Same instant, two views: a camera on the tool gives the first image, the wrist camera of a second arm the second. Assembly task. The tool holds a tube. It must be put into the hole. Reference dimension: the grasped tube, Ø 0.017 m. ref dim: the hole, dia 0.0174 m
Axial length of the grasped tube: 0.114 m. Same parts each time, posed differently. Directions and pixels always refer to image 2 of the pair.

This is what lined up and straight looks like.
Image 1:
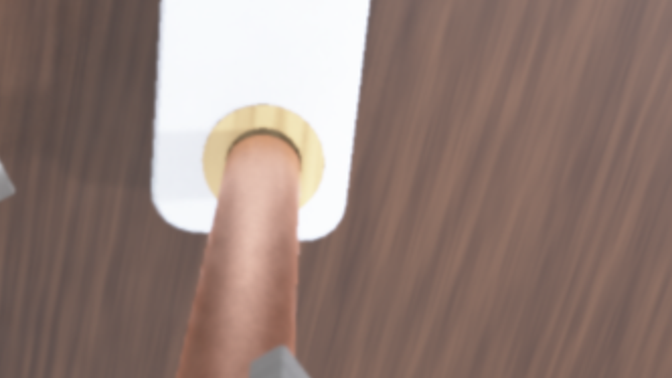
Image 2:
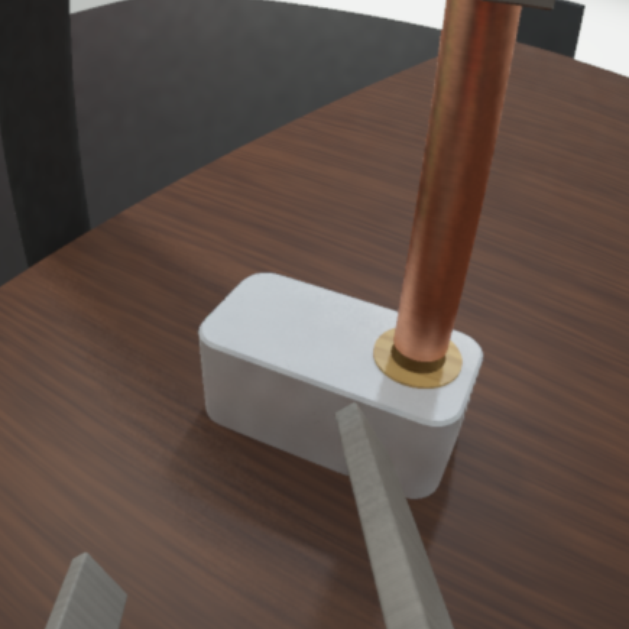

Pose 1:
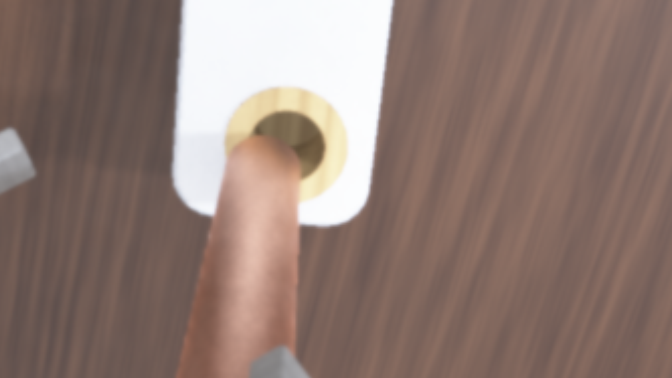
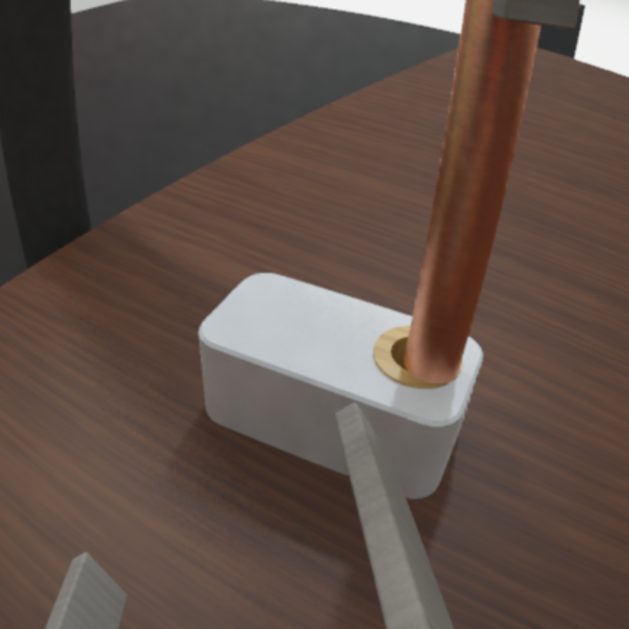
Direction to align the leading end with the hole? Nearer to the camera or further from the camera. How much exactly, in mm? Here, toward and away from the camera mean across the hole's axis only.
Further, 5.6 mm
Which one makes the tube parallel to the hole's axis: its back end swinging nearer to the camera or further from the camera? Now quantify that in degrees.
0°
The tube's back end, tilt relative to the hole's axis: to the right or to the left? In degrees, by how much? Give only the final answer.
0°
